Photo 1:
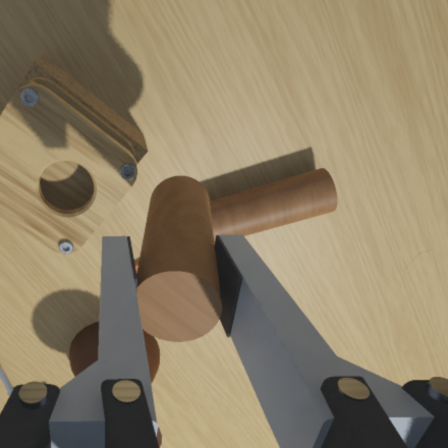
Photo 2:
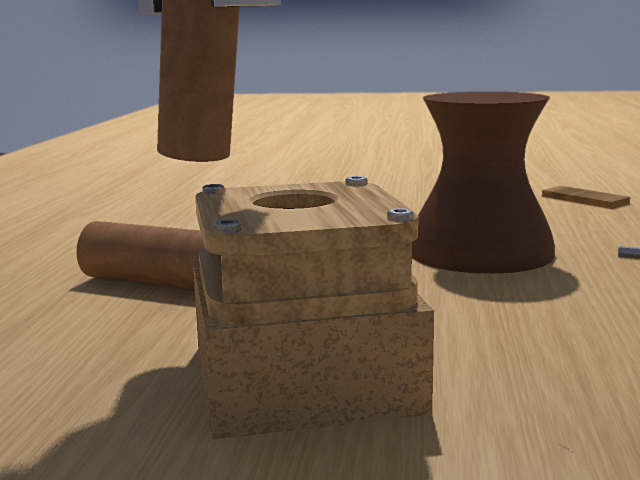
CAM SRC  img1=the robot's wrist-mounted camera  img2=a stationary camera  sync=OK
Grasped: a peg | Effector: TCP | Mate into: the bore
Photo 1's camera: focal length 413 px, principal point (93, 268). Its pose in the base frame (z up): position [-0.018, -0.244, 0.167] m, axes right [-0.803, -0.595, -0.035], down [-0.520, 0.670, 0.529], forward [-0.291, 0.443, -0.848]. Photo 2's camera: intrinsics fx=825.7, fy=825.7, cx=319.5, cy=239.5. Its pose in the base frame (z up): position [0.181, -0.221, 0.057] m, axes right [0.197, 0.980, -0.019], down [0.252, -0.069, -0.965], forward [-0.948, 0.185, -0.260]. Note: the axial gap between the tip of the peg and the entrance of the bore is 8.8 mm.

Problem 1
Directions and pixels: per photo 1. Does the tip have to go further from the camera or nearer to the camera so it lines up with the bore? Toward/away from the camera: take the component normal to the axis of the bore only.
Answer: nearer

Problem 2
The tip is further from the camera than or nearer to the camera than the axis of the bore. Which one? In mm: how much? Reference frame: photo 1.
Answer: further, 6 mm

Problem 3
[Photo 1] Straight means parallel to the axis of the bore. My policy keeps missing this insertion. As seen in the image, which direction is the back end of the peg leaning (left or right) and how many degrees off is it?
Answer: Left, 9 degrees

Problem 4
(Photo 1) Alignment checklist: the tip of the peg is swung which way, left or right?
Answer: right
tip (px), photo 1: (179, 203)
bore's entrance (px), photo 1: (66, 189)
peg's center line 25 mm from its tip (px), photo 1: (178, 233)
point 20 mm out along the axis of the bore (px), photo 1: (61, 209)
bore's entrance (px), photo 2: (293, 198)
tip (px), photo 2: (193, 151)
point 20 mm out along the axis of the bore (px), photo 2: (291, 126)
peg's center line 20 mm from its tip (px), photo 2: (197, 88)
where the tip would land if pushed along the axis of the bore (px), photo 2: (195, 179)
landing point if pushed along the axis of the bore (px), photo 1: (176, 195)
